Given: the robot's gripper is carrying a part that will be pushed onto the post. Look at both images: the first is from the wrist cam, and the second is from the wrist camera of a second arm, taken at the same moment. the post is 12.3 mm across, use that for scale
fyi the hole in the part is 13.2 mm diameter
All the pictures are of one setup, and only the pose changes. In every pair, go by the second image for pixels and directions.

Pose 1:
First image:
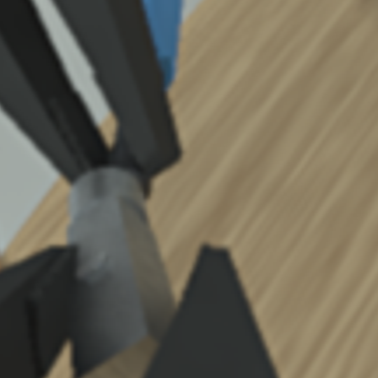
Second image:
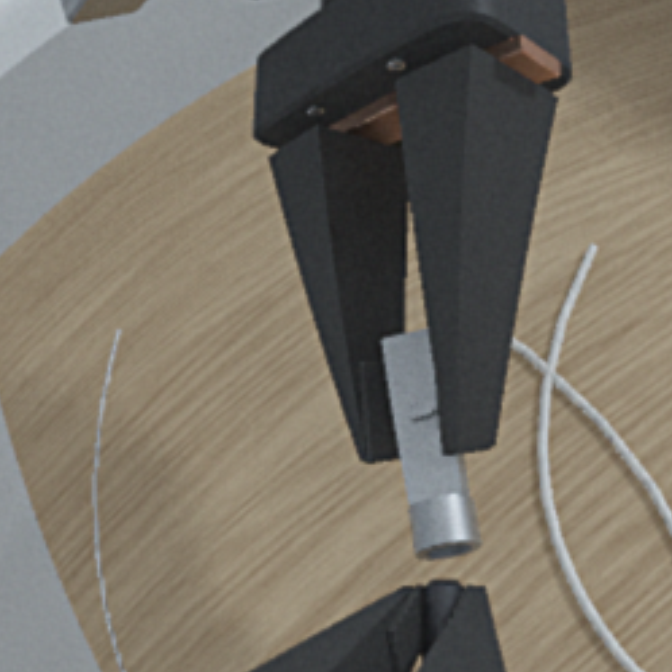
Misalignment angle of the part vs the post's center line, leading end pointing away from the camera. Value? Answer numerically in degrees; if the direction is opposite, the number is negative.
-5.1
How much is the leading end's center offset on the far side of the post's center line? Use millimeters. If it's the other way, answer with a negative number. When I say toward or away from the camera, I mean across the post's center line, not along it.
-6
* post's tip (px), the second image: (444,580)
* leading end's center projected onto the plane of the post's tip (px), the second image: (448,577)

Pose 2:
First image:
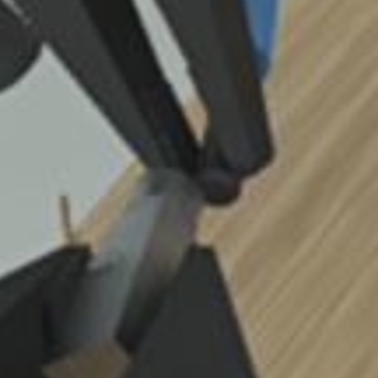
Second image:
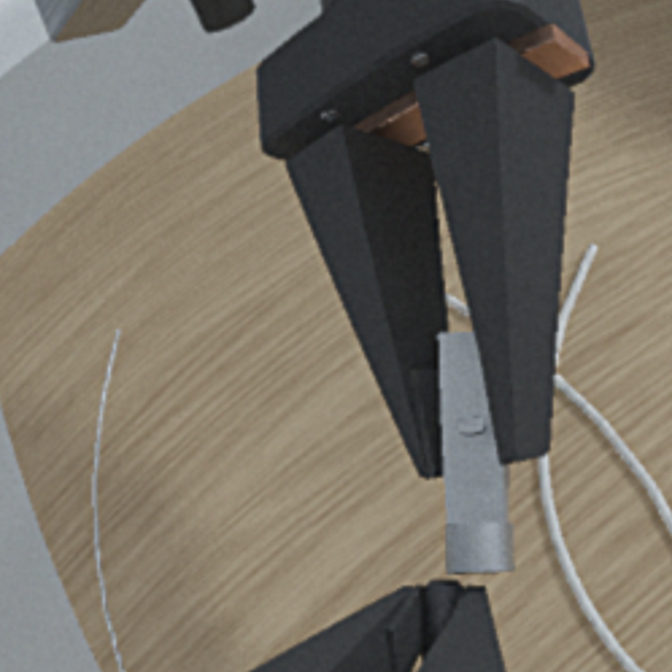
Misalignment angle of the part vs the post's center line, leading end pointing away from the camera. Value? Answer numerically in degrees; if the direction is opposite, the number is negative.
+6.3
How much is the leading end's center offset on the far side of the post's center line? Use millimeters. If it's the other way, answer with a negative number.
-7
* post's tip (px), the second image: (444,580)
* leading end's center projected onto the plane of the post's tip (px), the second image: (480,577)

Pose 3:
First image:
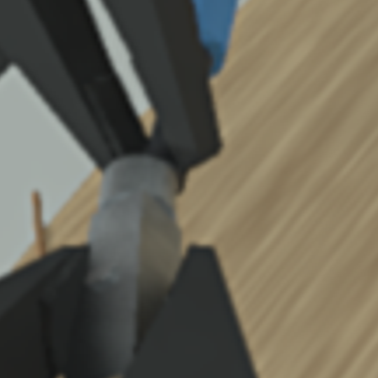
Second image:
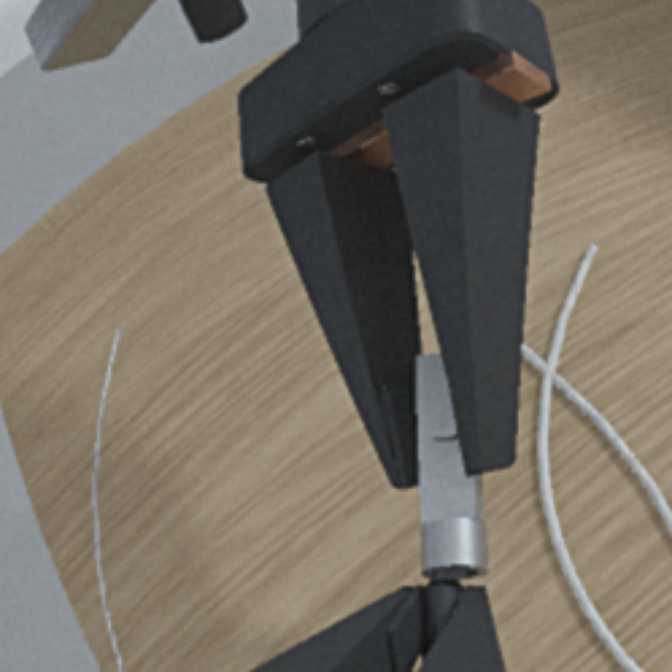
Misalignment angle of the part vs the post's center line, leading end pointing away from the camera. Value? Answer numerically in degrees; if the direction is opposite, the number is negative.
-6.6
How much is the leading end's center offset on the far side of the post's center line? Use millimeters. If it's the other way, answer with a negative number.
-4
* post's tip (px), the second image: (444,580)
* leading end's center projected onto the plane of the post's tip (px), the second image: (454,578)
